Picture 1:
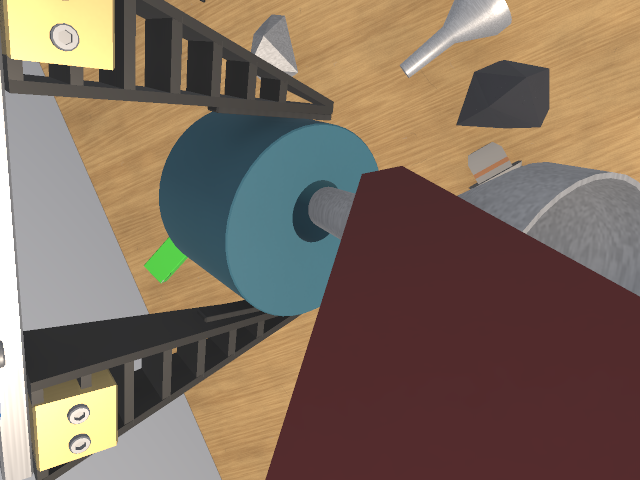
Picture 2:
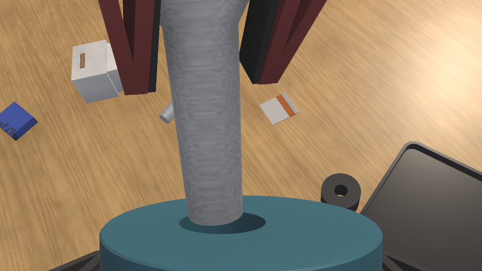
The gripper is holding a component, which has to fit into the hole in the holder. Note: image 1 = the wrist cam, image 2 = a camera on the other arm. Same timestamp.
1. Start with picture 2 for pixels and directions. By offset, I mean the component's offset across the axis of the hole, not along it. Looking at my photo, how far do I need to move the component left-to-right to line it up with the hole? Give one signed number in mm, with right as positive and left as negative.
+1 mm

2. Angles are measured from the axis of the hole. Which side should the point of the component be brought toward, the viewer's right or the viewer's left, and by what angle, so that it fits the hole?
The viewer's left, 4°

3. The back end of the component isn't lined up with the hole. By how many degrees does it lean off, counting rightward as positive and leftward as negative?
-4°

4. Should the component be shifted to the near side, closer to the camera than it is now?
Yes

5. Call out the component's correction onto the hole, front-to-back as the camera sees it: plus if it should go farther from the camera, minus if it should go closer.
-2 mm

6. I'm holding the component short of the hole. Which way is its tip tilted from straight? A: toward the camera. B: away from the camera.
B

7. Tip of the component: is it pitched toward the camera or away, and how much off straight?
Away, 11°
